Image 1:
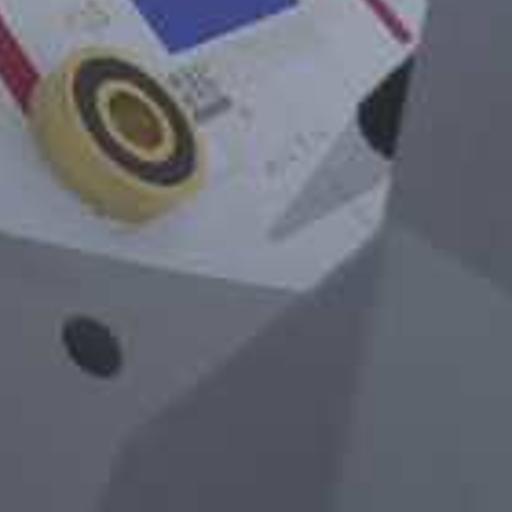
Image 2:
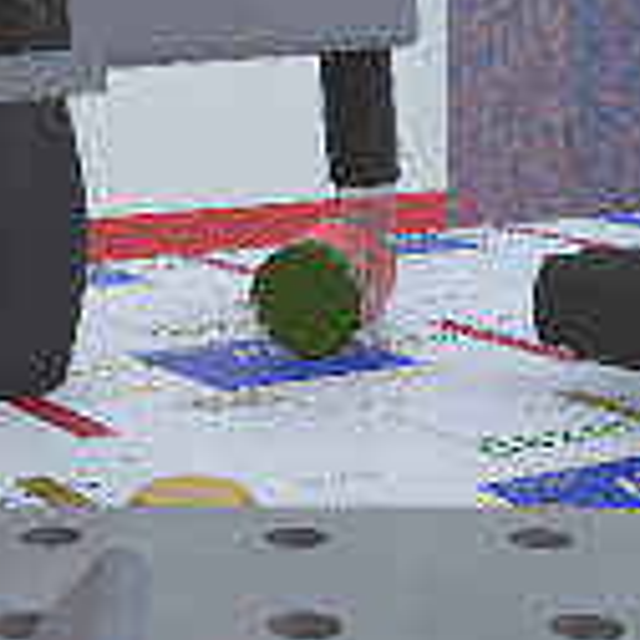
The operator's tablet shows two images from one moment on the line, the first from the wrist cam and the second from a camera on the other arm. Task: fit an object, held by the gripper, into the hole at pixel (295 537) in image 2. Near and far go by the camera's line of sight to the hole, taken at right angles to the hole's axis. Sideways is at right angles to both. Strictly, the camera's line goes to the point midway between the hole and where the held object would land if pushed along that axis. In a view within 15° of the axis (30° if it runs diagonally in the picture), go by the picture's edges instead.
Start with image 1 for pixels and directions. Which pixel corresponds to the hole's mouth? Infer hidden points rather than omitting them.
(92, 346)
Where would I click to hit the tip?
(274, 236)
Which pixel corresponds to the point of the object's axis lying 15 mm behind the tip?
(346, 172)
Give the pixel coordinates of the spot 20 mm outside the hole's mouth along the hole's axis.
(189, 283)
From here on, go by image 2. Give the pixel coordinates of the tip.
(377, 345)
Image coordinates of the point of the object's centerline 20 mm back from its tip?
(366, 204)
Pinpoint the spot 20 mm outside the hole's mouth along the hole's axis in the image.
(296, 393)
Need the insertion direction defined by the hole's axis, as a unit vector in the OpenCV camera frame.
[0.00, 1.00, -0.01]
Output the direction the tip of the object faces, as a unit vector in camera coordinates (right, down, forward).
[0.07, 1.00, -0.07]
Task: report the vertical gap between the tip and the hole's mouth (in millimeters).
25.6
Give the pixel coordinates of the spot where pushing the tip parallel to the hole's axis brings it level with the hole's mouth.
(376, 525)
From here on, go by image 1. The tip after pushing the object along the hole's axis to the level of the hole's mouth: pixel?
(150, 319)
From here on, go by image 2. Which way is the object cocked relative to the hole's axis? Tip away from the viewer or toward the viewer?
toward
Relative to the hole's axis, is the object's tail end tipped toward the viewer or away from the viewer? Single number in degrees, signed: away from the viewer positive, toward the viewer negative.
+3
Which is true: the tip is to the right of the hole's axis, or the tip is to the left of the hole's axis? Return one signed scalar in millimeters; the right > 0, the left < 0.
+11.4
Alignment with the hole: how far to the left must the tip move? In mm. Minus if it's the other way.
+11.4
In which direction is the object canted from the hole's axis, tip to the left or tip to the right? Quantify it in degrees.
5° right
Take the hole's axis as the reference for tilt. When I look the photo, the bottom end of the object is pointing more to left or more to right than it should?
right
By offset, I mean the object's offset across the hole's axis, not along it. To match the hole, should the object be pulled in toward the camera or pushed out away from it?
Pulled in
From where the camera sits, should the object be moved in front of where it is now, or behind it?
in front
